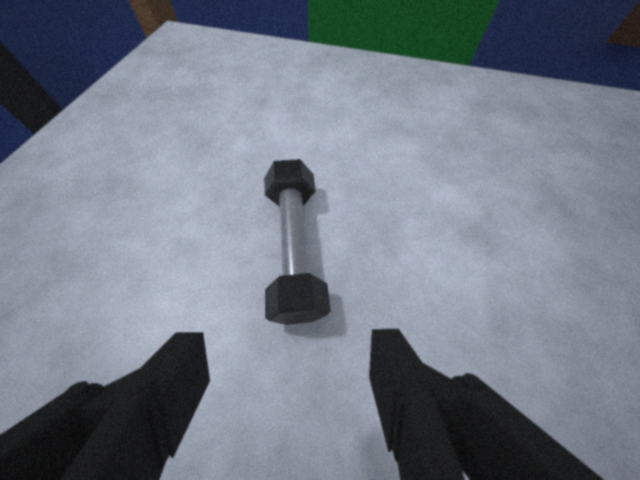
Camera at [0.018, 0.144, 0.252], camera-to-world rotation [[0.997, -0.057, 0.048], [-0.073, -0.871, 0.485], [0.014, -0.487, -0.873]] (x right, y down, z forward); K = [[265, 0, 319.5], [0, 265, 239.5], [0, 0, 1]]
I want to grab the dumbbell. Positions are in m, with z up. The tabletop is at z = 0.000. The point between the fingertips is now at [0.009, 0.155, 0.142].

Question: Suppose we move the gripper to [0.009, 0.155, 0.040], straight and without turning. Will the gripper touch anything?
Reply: No.
